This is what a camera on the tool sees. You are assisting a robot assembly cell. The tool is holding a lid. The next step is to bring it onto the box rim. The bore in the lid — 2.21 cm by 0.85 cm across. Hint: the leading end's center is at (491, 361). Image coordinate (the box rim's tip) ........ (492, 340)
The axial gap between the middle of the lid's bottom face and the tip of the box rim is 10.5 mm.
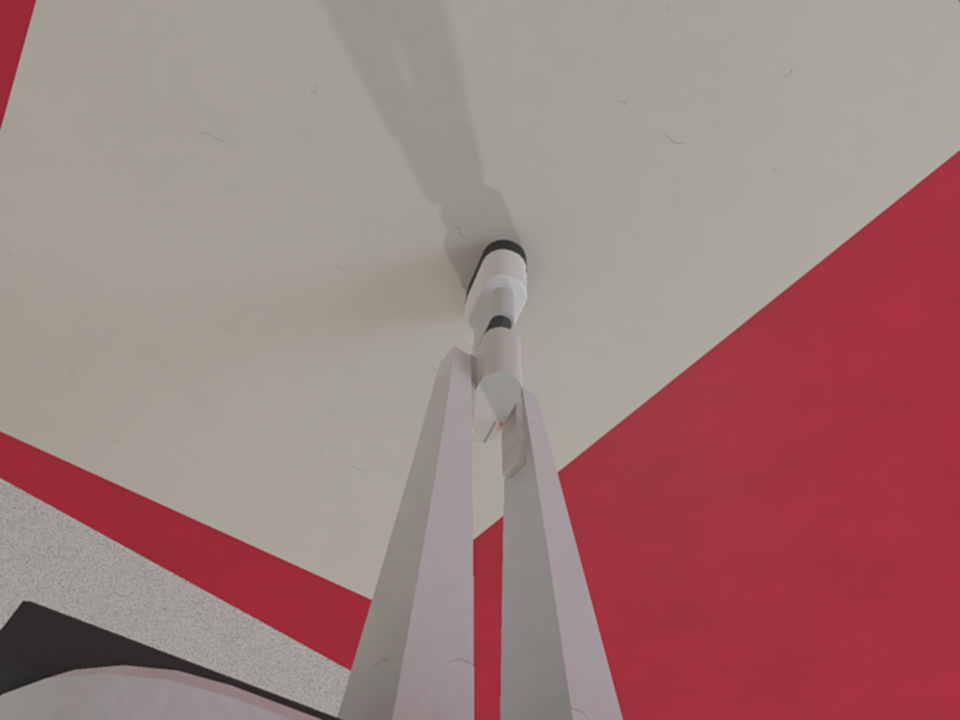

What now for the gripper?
It's lined up and straight, so push it straight on.
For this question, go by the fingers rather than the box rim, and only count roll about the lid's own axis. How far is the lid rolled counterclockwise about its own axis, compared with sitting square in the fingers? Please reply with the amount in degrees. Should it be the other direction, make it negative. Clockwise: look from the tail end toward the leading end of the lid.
14.1
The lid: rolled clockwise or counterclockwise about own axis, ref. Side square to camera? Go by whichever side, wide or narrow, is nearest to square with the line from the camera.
clockwise
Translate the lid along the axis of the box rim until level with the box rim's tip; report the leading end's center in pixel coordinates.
(492, 340)
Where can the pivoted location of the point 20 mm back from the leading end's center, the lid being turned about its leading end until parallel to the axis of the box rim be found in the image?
(488, 408)
